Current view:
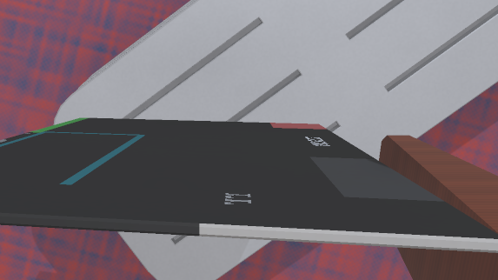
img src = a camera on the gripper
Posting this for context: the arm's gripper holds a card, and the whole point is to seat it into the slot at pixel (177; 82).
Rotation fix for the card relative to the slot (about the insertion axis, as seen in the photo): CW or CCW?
CCW
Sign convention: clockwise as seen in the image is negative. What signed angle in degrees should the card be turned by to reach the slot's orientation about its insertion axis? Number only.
37
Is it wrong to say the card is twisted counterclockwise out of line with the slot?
Yes
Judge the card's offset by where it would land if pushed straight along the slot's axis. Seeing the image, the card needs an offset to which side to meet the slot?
The left
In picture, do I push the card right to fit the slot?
No
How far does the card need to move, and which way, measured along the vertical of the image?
6 mm toward the top
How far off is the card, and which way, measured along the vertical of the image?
6 mm toward the bottom
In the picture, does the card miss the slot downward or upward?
It misses downward in the picture.
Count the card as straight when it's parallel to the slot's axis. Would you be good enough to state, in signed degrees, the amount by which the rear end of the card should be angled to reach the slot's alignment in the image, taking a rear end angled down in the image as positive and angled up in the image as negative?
+9°
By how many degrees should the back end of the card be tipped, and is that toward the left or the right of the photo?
6°, toward the right.
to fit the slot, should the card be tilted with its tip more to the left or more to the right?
left
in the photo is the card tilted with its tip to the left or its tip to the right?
right
